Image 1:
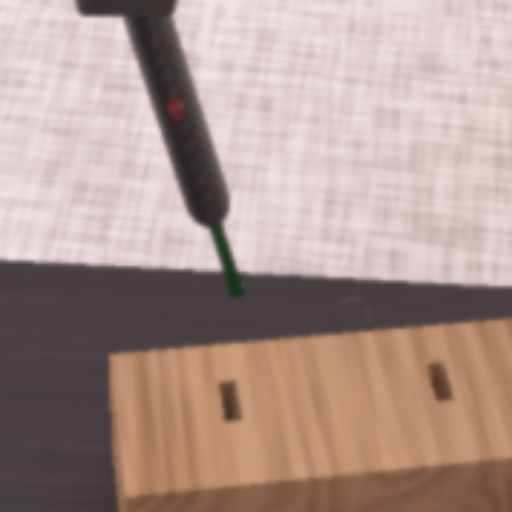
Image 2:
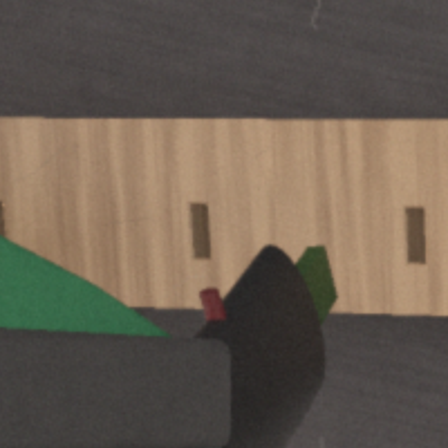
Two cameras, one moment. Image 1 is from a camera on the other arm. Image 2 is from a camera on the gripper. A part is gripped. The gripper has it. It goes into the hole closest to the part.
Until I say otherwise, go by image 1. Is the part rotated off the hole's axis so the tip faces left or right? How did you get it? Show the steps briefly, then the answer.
Tip at [235, 285]
30 mm back along its center line: [170, 87]
If it were straight, that would be at [242, 120]
The difference has a component of 74.6 px left
At about 8.12 px/mm, that's 74.6 / 8.12 = 9.2 mm
Its rear end leans asin(9.2 / 30) = 18° that way, so its tip points right
Answer: right
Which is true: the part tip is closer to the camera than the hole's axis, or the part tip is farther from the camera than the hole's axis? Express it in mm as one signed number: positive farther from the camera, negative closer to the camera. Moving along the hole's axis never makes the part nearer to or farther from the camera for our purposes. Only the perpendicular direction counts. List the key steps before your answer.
Image 1: tip at [235, 285], hole at [230, 399]
Image 2: tip at [323, 271], hole at [414, 235]
Let g be the gap along the axis, d the offset away from image 1's camera, and s the offset to the right in image 1
s ≈ 0.1 mm
In image 1 it looks 15.0 mm out along the axis: 0.62 g + 0.79 d = 15.0
In image 2 it looks 3.1 mm across the axis (down is positive): 0.97 d - 0.26 s = 3.1
Solving: g = 20.1 mm, d = 3.2 mm
Answer: 3.2
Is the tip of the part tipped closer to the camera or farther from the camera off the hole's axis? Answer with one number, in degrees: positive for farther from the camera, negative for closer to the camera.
-17
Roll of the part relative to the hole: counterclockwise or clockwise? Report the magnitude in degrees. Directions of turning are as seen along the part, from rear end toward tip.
3° counterclockwise
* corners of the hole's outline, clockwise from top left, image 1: [218, 380], [235, 379], [242, 419], [224, 420]
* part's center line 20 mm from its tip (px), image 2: [273, 348]
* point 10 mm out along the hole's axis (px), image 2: [373, 239]
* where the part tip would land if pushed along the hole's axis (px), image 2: [411, 261]
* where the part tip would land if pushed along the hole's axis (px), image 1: [231, 381]
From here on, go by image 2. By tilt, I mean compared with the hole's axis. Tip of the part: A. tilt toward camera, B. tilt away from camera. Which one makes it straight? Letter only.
A
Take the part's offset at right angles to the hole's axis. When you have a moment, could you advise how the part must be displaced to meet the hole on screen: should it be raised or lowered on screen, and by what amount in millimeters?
Raised, 3.1 mm
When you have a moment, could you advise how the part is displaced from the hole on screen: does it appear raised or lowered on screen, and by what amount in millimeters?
Lowered, 3.1 mm
